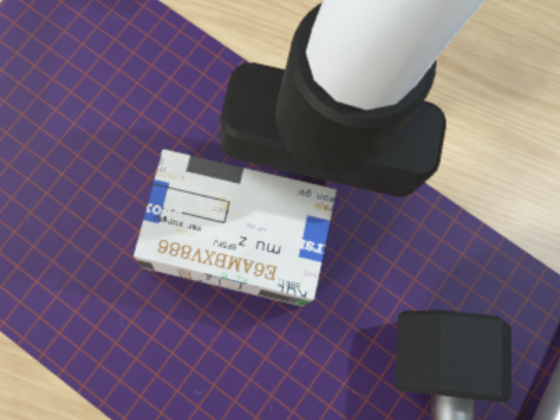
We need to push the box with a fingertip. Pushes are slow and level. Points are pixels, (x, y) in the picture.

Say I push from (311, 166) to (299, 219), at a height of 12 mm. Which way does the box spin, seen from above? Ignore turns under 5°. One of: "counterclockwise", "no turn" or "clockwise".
clockwise
